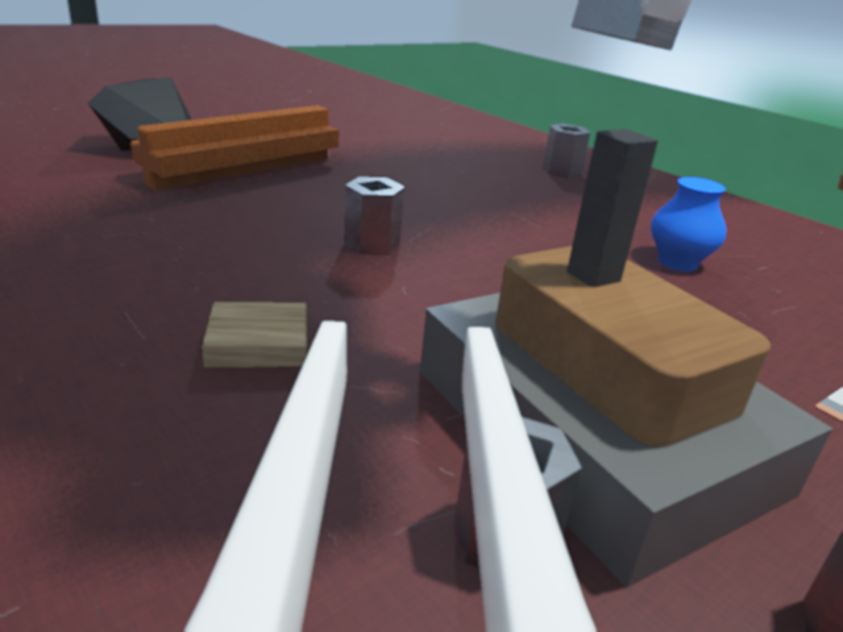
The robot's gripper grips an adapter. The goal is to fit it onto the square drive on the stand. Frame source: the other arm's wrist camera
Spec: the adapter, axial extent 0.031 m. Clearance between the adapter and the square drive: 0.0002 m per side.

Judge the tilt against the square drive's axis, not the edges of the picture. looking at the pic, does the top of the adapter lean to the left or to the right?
right
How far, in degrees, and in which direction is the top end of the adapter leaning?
6° to the right
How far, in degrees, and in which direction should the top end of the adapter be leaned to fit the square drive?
6° to the left
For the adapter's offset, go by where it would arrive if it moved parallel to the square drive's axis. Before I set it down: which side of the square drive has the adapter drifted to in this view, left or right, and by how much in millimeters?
Left, 7.8 millimeters
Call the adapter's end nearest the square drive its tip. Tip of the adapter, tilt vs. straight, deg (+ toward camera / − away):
6°
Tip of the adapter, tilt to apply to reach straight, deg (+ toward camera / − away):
-6°
